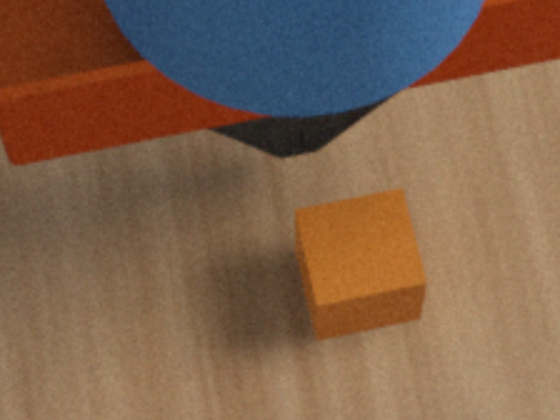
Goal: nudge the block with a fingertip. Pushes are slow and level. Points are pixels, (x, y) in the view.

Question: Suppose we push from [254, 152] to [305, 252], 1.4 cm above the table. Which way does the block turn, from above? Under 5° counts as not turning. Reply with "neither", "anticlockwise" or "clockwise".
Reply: anticlockwise
